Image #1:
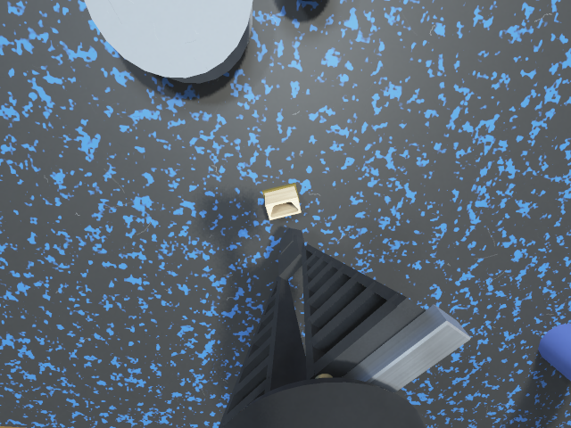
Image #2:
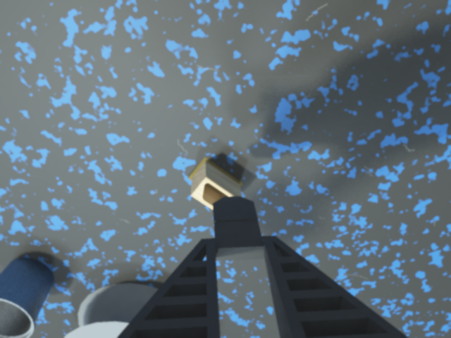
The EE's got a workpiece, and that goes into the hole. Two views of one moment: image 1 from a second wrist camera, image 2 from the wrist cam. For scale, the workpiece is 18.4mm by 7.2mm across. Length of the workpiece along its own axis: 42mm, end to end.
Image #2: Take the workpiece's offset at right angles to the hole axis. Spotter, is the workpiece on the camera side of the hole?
Yes

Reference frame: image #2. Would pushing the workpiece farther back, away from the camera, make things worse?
No

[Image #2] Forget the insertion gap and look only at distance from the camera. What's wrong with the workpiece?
Too close to the camera.

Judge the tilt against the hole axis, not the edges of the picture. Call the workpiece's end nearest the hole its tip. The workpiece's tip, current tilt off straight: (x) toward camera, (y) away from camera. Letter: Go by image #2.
x

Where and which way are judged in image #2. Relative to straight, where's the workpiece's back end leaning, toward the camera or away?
It's leaning away from the camera.

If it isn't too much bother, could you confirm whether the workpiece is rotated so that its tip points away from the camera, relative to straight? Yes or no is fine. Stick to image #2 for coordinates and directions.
No

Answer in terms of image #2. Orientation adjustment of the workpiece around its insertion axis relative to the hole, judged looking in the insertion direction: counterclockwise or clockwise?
clockwise

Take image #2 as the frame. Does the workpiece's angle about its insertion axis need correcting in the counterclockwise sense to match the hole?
No.

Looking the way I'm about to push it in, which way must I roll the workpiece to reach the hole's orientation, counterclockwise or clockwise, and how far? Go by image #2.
Clockwise, 39°.

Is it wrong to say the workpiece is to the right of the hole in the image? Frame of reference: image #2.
No

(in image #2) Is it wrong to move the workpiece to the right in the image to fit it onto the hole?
Yes
